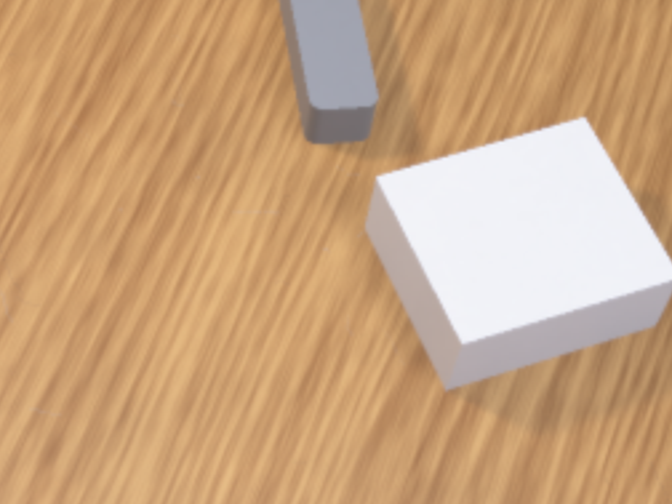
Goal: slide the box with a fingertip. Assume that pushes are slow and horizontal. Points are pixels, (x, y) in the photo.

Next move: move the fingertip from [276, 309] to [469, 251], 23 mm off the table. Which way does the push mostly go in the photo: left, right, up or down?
right

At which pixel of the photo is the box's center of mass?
[516, 251]

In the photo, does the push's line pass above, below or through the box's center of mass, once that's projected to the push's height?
Through it

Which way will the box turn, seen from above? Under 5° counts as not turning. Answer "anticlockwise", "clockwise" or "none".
none
